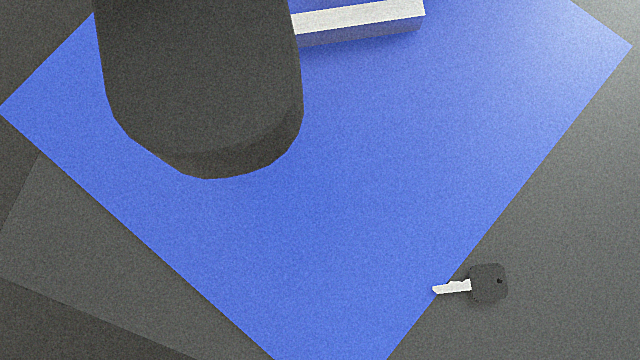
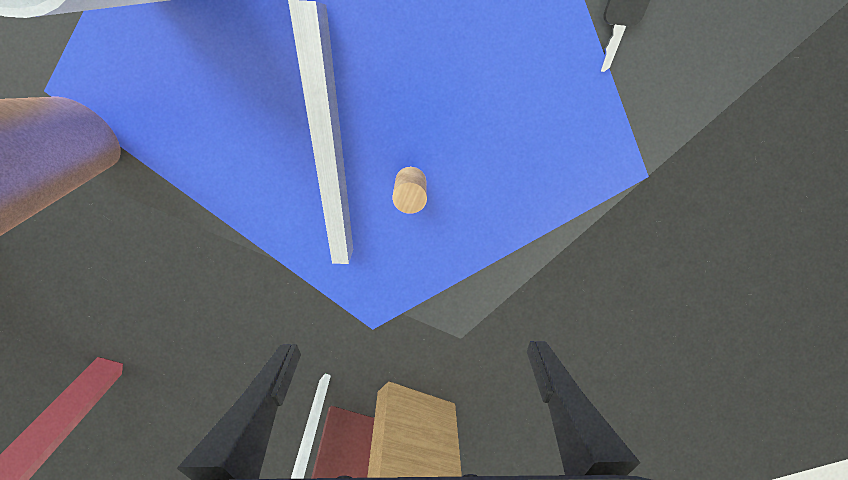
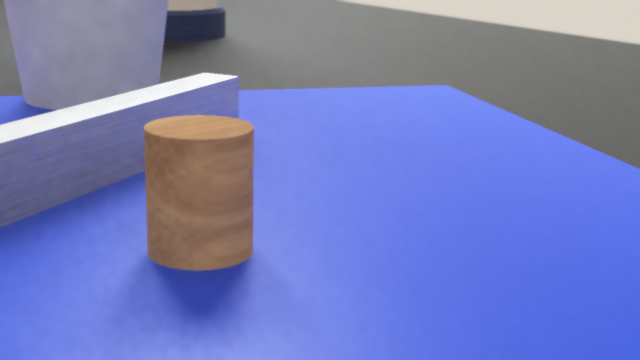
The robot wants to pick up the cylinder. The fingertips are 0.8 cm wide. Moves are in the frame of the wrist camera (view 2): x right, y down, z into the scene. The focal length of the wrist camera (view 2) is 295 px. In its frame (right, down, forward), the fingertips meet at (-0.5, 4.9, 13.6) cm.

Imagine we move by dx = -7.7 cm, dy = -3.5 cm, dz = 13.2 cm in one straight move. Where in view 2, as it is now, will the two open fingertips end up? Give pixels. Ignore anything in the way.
(276, 256) and (391, 254)

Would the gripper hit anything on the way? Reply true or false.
false

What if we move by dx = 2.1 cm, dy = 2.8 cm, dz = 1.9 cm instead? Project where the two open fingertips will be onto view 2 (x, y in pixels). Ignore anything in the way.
(354, 388) and (555, 386)

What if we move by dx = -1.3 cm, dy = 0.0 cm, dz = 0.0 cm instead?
(270, 349) and (498, 346)

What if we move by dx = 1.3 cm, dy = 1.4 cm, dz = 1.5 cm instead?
(337, 366) and (542, 363)

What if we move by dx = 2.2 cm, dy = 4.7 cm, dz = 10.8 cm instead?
(381, 357) and (508, 356)
